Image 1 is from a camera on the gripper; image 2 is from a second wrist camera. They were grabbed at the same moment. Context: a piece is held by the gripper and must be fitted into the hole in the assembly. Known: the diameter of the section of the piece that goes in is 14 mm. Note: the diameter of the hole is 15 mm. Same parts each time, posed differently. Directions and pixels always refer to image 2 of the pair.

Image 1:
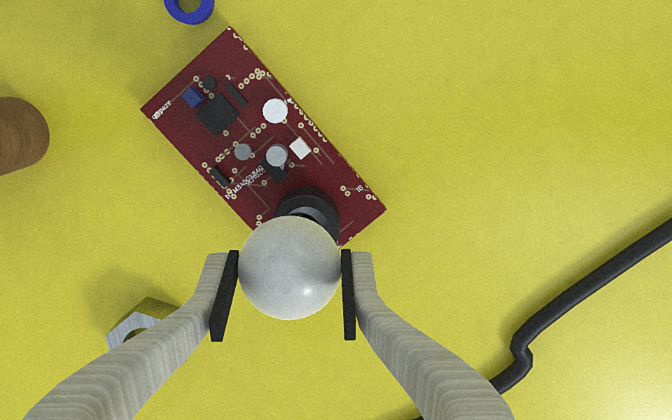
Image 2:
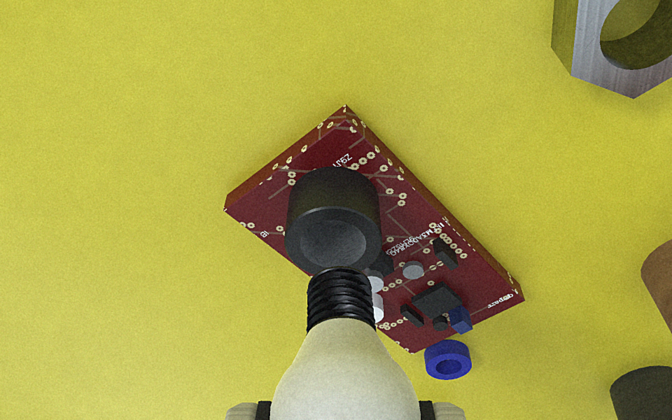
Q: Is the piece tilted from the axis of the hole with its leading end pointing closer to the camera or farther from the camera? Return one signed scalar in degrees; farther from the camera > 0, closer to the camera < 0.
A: 0

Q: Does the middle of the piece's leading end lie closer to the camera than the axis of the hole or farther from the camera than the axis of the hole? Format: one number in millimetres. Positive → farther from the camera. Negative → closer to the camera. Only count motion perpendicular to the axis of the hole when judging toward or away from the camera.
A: 2

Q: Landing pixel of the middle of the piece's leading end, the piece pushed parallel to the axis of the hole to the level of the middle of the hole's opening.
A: (339, 250)

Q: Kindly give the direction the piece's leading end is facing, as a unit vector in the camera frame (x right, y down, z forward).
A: [-0.03, -0.64, 0.76]

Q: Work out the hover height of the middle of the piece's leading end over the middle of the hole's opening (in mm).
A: 11 mm

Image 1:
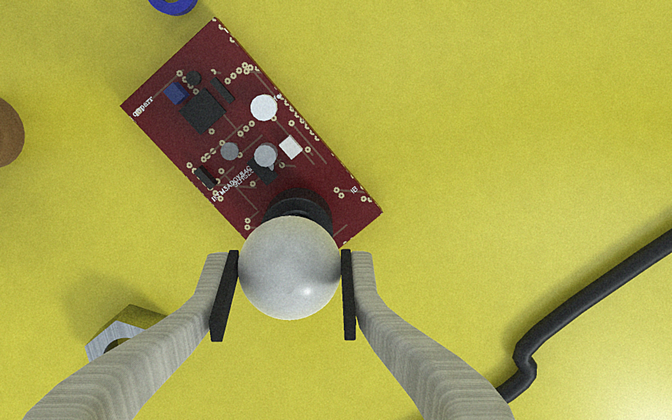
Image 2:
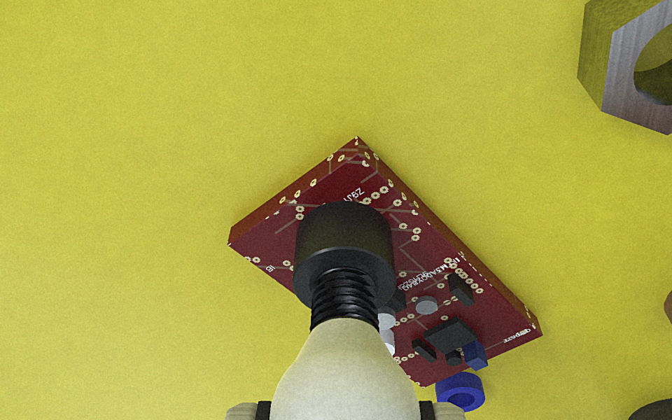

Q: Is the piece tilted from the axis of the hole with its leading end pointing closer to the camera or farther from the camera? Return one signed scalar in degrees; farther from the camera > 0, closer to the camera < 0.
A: 0

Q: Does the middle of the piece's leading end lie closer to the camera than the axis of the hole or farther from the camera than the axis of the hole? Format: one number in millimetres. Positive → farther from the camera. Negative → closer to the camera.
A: 0

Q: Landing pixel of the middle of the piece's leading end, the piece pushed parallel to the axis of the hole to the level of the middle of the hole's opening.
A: (344, 286)

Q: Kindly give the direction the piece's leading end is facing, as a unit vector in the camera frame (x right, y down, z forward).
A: [0.01, -0.64, 0.77]

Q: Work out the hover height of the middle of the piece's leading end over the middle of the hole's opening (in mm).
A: 0 mm
